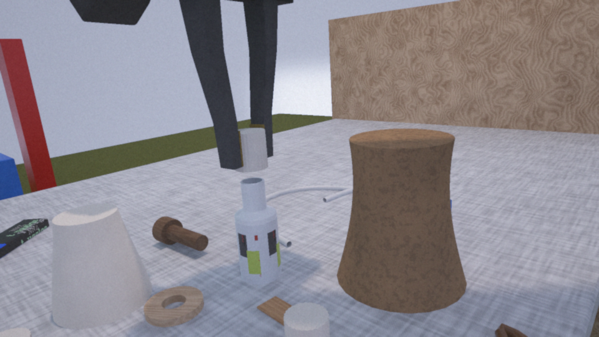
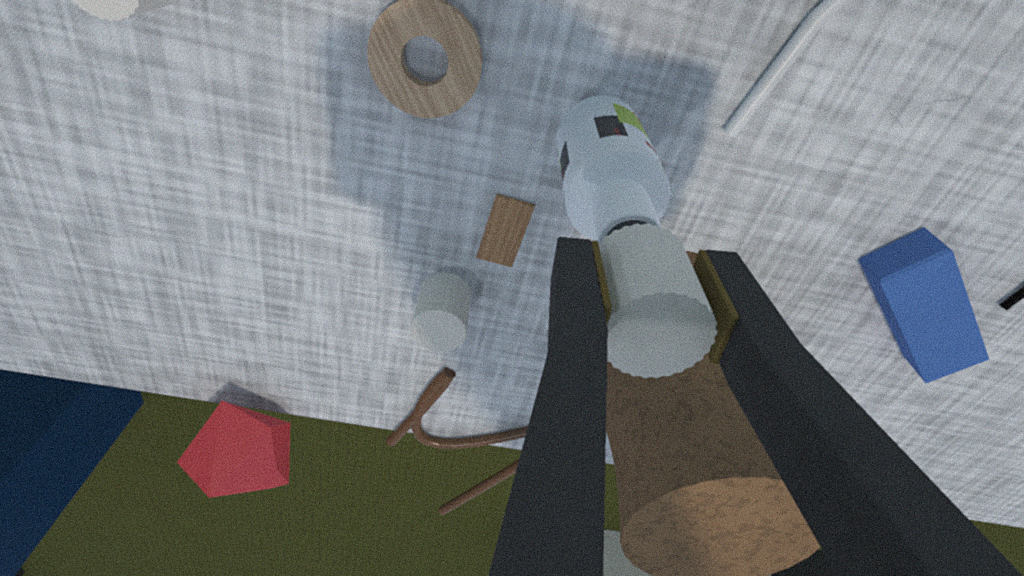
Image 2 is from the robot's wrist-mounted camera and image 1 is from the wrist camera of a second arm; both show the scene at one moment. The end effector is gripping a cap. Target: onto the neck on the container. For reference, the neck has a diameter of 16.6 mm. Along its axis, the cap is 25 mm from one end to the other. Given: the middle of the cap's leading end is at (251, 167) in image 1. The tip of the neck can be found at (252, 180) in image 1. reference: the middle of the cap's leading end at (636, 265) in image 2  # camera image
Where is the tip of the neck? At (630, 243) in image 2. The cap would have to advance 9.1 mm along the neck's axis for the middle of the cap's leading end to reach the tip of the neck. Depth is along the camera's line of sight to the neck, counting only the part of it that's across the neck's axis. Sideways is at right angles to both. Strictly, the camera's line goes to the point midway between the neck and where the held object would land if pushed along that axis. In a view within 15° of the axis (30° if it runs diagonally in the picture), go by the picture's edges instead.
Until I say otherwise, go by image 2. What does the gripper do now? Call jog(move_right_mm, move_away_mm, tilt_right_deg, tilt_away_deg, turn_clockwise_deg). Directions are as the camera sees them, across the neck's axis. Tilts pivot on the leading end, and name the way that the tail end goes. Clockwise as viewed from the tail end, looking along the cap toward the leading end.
jog(0.1, -0.3, 0, 0, 0)
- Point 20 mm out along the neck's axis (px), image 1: (249, 152)
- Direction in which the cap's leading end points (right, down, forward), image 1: [0.07, 0.96, 0.27]
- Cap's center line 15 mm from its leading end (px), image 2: (648, 305)
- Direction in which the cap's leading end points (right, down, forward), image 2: [0.02, -0.60, 0.80]
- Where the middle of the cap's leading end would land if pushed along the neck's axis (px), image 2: (630, 244)
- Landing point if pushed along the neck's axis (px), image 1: (252, 180)
